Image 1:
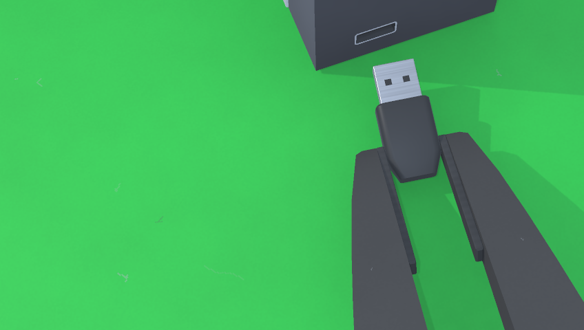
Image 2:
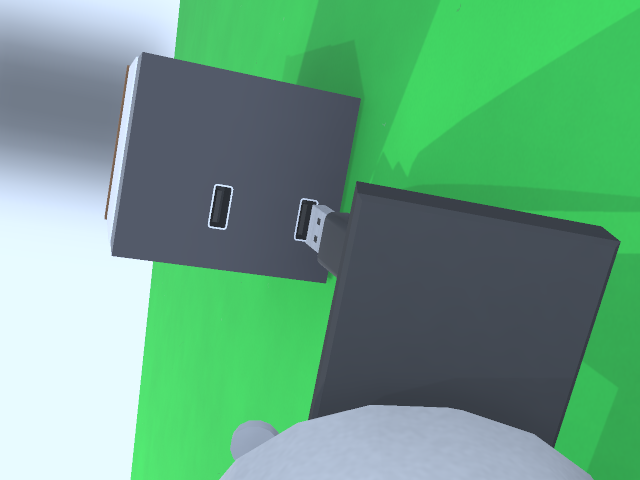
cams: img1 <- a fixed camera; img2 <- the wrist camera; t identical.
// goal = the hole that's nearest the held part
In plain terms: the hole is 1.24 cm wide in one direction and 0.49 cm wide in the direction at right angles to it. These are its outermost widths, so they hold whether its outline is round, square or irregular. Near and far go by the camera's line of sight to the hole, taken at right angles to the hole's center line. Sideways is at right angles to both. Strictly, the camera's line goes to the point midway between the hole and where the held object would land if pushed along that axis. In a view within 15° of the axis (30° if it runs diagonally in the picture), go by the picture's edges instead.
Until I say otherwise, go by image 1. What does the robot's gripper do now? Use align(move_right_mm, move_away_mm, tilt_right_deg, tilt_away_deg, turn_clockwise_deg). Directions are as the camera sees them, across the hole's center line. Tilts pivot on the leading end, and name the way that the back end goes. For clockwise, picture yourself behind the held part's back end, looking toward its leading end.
align(-0.6, 0.4, 12, -9, 4)
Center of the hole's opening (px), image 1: (375, 33)
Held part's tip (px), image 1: (392, 64)
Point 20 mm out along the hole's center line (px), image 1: (401, 88)
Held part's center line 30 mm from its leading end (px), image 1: (415, 162)
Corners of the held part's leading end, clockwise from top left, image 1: (372, 66), (413, 57), (412, 62), (372, 70)
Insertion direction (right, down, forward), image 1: [-0.34, -0.85, 0.41]
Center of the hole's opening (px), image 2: (306, 220)
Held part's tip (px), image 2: (315, 224)
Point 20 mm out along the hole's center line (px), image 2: (324, 230)
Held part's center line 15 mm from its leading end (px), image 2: (338, 241)
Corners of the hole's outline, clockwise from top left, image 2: (302, 199), (317, 201), (309, 240), (295, 238)
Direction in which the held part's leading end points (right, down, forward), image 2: [-0.43, -0.34, 0.83]
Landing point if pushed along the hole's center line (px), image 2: (304, 218)
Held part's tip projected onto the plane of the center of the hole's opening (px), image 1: (377, 31)
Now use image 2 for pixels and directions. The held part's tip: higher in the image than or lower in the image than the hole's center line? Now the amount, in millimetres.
Higher, 0.3 mm
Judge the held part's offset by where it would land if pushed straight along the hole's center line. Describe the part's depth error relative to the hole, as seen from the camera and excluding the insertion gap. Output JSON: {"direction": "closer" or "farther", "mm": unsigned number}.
{"direction": "closer", "mm": 0.7}
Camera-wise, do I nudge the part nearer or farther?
farther
